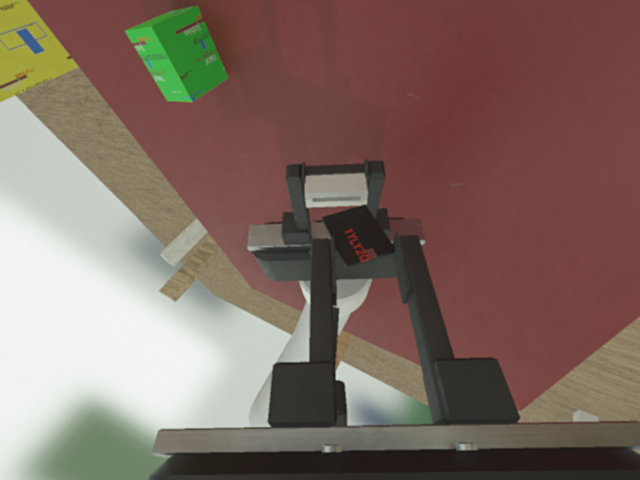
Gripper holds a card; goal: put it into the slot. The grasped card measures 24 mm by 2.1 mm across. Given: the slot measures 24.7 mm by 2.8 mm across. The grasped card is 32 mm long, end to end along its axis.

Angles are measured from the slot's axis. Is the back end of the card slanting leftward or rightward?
It slants rightward.

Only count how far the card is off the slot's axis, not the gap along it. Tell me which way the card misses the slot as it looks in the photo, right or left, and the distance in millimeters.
Right, 3.2 millimeters

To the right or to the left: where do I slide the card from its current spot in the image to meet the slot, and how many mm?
To the left, 3.2 mm

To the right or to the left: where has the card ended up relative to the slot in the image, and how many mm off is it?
To the right, 3.2 mm

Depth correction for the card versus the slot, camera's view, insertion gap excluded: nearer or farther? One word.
nearer

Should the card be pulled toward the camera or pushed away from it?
pulled

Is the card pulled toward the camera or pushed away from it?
pushed
